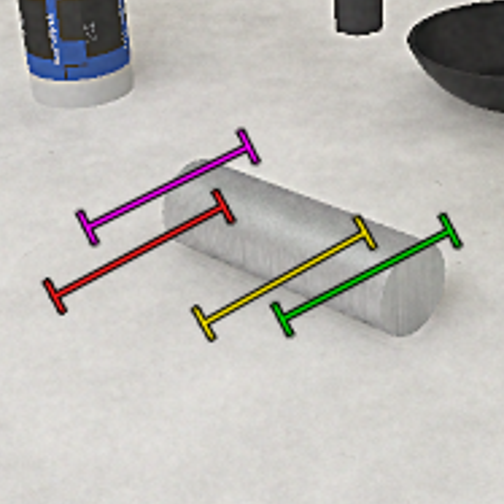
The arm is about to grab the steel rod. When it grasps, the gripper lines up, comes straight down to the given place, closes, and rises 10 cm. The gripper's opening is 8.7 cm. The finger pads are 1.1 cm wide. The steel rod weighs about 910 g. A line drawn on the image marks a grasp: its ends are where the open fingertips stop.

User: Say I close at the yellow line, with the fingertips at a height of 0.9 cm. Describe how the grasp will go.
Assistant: It's held firmly, and lifts cleanly.
